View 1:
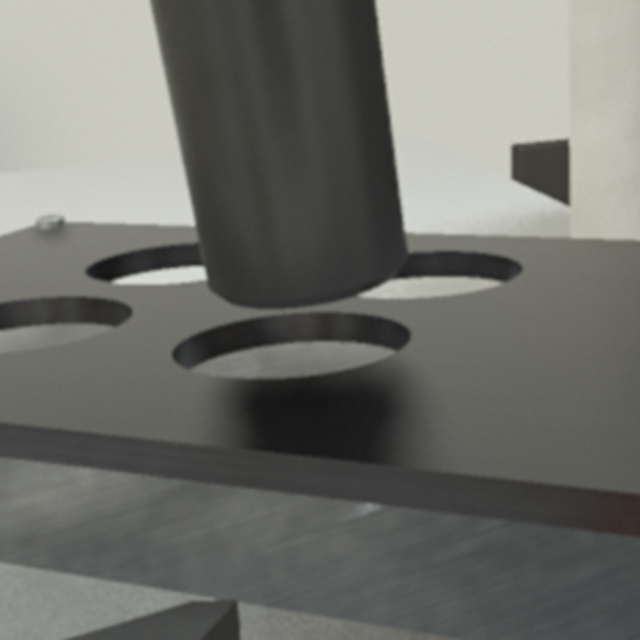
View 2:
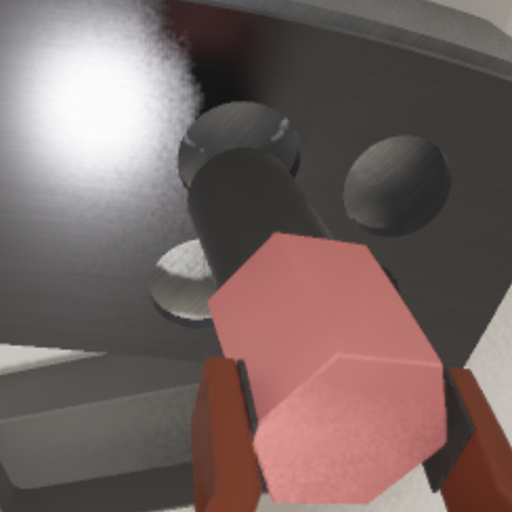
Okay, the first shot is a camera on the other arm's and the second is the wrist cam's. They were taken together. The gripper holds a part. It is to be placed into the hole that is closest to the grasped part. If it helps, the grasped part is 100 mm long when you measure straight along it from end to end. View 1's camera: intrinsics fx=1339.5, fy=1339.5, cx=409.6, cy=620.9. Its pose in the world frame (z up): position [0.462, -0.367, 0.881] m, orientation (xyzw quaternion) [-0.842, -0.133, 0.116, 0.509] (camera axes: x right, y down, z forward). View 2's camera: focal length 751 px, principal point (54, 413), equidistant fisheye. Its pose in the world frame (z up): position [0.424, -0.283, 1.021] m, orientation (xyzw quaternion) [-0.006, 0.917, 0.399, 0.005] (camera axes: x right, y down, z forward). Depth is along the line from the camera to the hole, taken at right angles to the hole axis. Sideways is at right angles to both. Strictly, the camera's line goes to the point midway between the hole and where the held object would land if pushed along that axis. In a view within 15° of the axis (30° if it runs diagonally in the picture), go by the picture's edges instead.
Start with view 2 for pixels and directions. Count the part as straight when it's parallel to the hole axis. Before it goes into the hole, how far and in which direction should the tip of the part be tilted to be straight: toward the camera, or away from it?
3° toward the camera

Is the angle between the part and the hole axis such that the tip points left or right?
left

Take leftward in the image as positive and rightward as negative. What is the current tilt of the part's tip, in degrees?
4°

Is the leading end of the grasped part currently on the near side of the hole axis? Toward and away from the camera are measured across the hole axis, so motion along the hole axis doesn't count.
no

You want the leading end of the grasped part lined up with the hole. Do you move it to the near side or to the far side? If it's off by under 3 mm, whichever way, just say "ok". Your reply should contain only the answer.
near side

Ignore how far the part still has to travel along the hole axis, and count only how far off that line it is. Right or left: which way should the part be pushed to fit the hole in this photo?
It should be pushed to the right.

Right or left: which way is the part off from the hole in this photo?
It's off to the left.

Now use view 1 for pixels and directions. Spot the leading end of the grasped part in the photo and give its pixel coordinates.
(309, 280)

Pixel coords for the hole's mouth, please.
(292, 342)

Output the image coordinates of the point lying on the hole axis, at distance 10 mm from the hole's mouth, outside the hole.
(285, 277)

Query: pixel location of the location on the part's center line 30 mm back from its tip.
(276, 77)

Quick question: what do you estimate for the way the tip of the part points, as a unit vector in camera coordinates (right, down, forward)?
[0.12, 0.85, 0.50]

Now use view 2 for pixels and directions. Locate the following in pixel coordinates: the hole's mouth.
(239, 159)

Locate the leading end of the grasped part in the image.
(239, 194)

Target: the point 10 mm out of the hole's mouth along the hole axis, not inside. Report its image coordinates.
(246, 175)

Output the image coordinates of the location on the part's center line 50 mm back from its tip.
(287, 289)

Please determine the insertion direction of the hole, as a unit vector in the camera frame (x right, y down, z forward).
[0.01, -0.73, 0.68]

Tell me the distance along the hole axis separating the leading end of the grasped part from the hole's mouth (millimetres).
8 mm

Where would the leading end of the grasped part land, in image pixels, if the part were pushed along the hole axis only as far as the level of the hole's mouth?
(234, 181)

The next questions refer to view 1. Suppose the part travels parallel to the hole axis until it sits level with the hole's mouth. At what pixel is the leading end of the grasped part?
(314, 329)

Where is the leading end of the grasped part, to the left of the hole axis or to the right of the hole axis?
right

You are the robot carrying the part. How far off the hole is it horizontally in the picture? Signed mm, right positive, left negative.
+4 mm
